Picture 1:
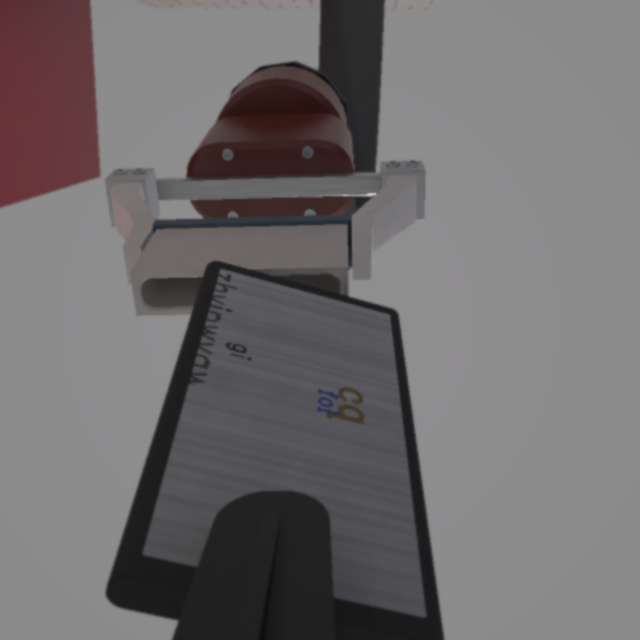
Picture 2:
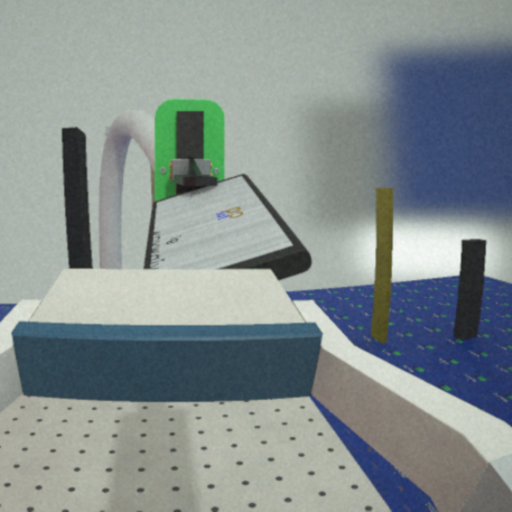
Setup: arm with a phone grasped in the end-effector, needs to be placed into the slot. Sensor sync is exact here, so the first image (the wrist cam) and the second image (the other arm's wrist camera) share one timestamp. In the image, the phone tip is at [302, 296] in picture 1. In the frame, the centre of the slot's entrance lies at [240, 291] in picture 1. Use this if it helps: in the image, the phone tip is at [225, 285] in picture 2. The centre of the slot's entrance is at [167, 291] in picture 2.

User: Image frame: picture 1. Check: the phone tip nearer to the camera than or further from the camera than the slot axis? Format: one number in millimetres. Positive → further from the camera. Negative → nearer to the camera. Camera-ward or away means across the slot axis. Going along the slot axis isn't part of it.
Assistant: -4

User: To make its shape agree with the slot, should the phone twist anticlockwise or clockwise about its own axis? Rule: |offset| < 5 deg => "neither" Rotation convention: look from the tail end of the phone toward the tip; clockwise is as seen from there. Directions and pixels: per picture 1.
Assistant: Anticlockwise

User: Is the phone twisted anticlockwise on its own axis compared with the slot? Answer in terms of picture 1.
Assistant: No

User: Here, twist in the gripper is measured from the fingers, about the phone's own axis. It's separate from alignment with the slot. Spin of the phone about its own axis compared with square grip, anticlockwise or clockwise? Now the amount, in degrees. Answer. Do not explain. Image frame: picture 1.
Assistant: Clockwise, 19 deg

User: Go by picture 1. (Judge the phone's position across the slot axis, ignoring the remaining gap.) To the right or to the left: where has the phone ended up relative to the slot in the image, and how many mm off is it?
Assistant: To the right, 19 mm

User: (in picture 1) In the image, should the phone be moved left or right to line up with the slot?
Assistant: Left

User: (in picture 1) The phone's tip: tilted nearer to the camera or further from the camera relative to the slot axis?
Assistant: Nearer

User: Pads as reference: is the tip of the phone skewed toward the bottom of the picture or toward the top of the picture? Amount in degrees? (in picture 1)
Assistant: Up, 12 deg

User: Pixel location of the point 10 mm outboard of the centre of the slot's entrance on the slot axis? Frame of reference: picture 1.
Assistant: [236, 305]

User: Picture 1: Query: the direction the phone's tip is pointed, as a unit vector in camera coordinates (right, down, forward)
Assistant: [0.03, -0.51, 0.86]

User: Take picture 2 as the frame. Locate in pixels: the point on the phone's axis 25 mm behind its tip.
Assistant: [217, 255]

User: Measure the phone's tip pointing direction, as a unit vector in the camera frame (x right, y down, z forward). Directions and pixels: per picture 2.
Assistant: [0.00, 0.37, -0.93]

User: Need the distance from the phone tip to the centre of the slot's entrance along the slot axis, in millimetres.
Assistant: 3 mm

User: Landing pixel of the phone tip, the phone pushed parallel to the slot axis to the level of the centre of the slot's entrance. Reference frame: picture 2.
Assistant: [227, 289]

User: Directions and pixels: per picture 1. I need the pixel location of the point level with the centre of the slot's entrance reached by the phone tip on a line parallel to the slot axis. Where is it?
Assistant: [303, 291]
